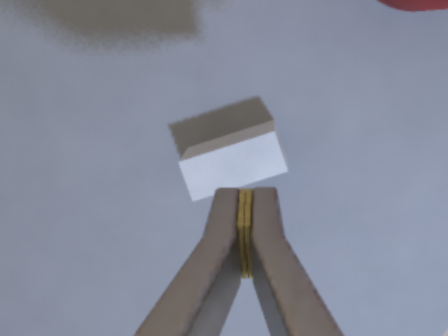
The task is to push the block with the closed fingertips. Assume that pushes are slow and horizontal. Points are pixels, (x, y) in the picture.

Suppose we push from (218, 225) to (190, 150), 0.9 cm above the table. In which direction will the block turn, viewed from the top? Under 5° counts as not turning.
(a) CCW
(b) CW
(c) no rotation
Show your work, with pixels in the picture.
In the picture, it goes mostly up.
The center of mass is at (235, 158).
The push's line passes left of the center of mass.
Pushing up, left of the center of mass, turns it clockwise.
Answer: b
